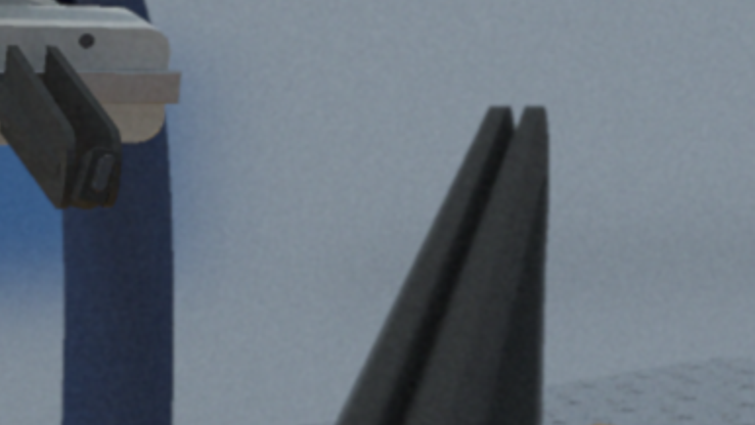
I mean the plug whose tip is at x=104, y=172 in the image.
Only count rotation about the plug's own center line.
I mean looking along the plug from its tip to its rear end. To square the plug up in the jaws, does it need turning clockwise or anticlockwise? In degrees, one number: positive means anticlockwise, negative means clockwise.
15

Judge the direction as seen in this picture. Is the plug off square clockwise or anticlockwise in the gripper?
clockwise

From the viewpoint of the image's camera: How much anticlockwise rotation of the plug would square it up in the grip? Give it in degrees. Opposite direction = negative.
15
